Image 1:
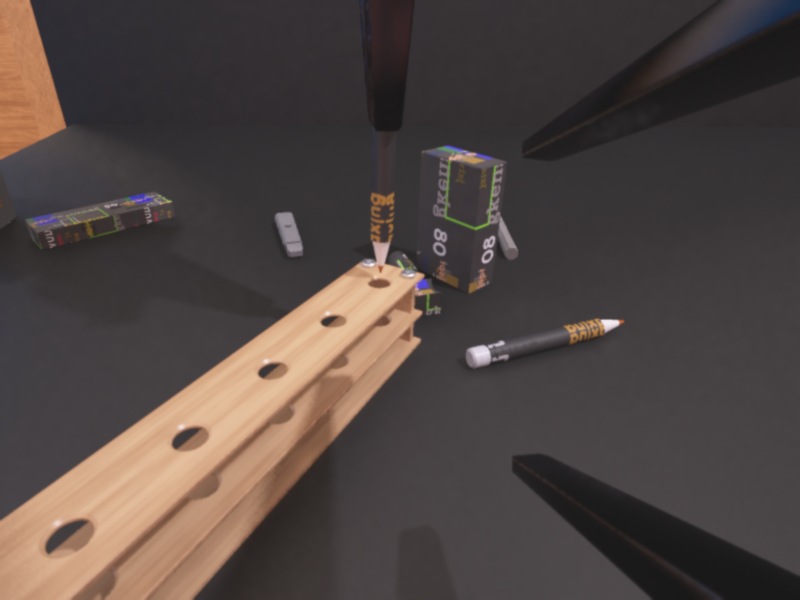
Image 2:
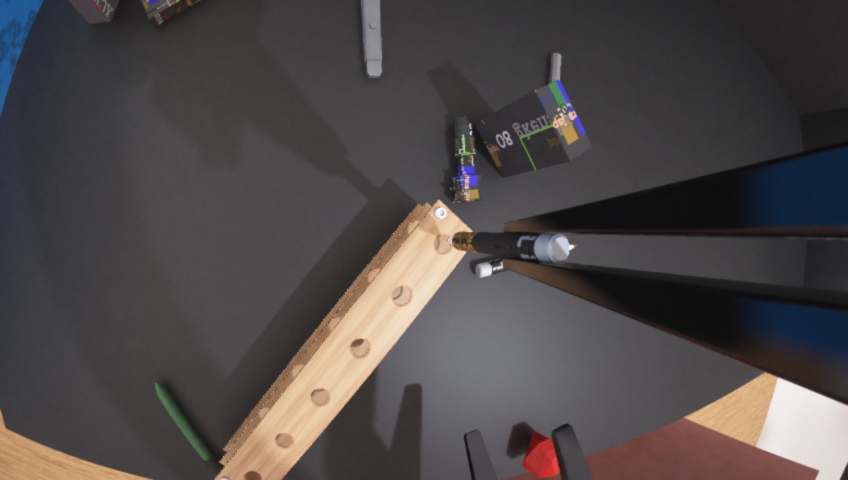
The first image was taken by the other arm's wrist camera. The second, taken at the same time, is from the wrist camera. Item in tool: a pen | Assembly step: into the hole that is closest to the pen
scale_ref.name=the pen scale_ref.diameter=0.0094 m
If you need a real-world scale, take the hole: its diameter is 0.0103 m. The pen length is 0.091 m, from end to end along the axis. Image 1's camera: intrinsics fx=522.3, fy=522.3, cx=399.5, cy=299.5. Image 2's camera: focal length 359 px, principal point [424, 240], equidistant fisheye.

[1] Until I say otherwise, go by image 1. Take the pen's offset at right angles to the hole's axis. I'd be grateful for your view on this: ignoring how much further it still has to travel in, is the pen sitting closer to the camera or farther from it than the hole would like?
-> farther
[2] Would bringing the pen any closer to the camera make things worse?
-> No
